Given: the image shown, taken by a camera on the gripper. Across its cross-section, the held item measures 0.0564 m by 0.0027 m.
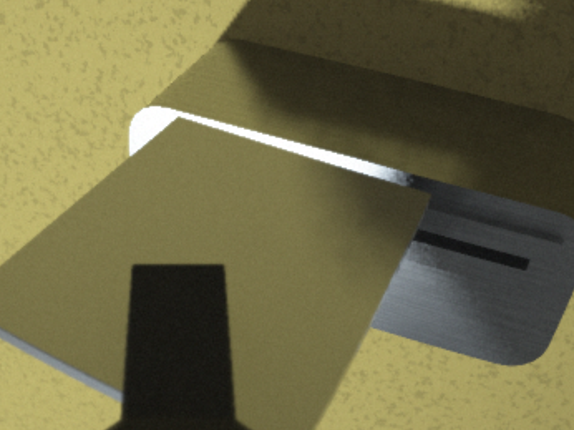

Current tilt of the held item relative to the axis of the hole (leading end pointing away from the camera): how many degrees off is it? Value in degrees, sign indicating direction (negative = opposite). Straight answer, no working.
-1
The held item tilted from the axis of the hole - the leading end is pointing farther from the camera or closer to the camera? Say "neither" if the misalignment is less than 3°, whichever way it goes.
neither
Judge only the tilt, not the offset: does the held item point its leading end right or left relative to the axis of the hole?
Right
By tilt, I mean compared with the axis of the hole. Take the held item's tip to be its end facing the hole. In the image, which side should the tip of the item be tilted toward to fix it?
Left
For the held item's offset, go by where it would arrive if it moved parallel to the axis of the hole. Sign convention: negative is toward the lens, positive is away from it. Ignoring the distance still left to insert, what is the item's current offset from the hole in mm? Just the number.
-9
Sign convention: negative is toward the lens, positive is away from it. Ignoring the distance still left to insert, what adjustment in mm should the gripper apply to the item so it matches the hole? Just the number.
9
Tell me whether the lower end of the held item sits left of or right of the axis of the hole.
Left
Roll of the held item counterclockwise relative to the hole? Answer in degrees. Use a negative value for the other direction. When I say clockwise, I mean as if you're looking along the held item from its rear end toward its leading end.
0
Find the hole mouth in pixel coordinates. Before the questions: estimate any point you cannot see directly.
(401, 230)
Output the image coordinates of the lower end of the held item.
(298, 158)
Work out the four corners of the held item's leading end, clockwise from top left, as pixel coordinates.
(178, 115), (431, 193), (429, 204), (178, 125)
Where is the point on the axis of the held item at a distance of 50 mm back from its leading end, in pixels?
(172, 310)
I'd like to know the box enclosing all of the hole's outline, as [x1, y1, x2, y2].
[277, 189, 530, 271]
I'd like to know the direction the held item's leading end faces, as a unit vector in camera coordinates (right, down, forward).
[0.51, -0.41, 0.76]
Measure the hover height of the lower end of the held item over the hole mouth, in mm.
6 mm
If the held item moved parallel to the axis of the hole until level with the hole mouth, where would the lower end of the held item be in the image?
(306, 145)
